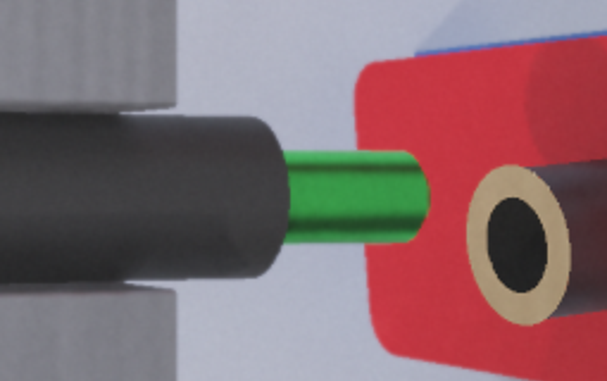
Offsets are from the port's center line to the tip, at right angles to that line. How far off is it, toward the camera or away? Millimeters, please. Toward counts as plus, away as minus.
+1.8 mm
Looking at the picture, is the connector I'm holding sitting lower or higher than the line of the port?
higher
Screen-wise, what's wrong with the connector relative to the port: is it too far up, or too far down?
It's too far up on the screen.
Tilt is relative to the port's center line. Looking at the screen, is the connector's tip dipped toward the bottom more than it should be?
Yes
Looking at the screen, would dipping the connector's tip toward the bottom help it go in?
No
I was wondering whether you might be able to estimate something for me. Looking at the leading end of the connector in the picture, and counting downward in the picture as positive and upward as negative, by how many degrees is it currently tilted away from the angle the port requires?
+5°
